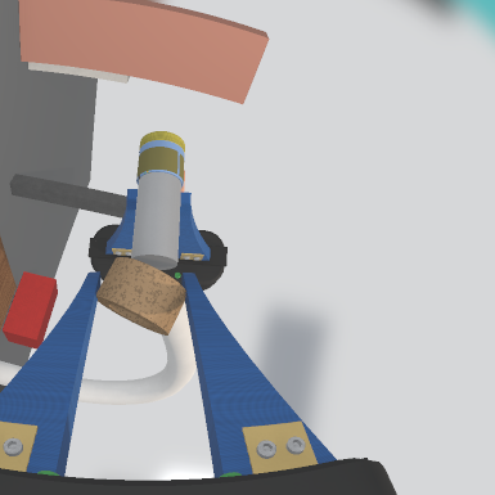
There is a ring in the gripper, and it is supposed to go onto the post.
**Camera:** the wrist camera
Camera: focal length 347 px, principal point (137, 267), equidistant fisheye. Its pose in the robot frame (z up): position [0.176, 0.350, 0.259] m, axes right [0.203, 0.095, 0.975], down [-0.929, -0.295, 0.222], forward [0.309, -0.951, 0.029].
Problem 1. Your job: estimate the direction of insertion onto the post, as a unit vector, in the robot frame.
[0.99, 0.00, -0.12]

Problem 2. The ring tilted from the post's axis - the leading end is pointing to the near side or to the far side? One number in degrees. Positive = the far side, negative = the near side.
-1

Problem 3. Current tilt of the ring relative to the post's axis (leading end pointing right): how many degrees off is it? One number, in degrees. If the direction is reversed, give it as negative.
+22

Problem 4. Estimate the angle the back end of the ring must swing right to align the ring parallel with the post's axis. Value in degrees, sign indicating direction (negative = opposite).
+22

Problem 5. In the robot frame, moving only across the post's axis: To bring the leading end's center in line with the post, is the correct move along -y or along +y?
-y

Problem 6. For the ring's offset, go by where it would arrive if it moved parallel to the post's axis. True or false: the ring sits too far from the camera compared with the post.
False
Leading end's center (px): (151, 277)
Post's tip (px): (154, 262)
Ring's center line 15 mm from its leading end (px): (136, 306)
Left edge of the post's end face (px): (130, 261)
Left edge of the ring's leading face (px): (115, 260)
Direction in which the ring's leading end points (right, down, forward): [0.45, -0.86, 0.25]
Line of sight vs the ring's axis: 76 degrees
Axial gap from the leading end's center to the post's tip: 8.3 mm
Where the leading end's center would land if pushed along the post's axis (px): (152, 260)
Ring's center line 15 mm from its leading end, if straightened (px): (148, 310)
